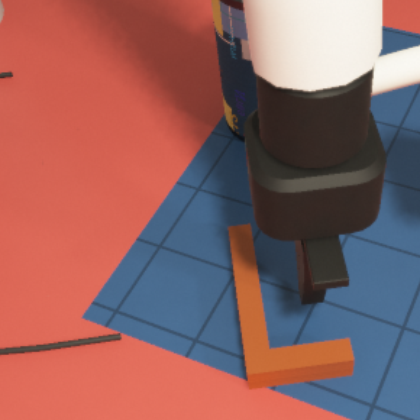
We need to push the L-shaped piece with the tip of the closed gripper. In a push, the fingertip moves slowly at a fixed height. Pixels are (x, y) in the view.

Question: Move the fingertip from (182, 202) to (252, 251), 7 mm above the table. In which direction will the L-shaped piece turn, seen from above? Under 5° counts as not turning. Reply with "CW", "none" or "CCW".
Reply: CW
